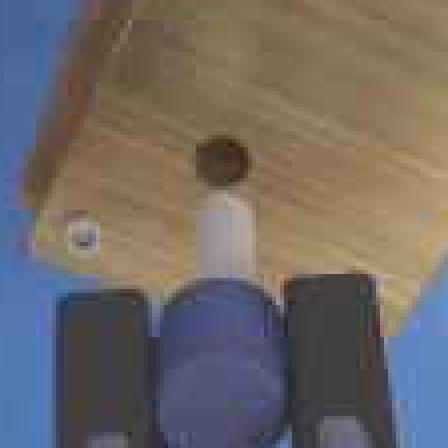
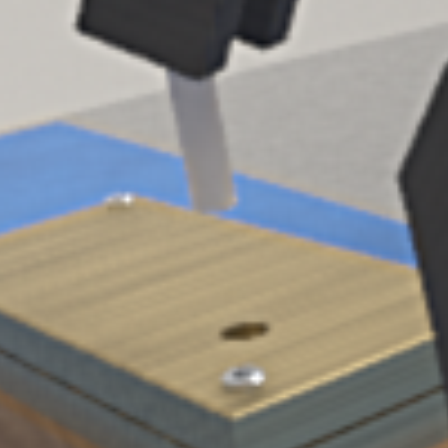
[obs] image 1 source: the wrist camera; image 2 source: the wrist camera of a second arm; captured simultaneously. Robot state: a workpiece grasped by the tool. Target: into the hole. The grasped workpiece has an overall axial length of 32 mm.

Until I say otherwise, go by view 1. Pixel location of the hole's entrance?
(222, 162)
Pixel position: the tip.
(224, 217)
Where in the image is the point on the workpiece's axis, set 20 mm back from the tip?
(221, 331)
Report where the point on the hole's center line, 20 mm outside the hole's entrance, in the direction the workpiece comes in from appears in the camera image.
(223, 257)
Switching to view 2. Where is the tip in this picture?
(215, 207)
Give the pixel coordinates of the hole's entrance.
(244, 331)
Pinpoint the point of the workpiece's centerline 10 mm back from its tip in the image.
(199, 123)
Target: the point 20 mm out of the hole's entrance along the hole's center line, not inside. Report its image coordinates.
(220, 167)
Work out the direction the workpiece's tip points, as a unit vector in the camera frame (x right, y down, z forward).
[0.22, 0.94, 0.27]
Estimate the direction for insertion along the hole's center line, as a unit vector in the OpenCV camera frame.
[0.19, 0.94, 0.27]
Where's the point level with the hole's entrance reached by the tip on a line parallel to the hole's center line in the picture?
(233, 330)
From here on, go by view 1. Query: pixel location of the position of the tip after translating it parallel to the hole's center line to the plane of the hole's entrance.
(222, 148)
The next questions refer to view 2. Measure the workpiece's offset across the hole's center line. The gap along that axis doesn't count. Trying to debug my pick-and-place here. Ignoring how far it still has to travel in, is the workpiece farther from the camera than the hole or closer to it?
Farther
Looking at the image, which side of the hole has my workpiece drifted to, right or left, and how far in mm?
Left, 1 mm
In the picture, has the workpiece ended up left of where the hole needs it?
Yes
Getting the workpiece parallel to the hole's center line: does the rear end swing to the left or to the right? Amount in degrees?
2 deg right
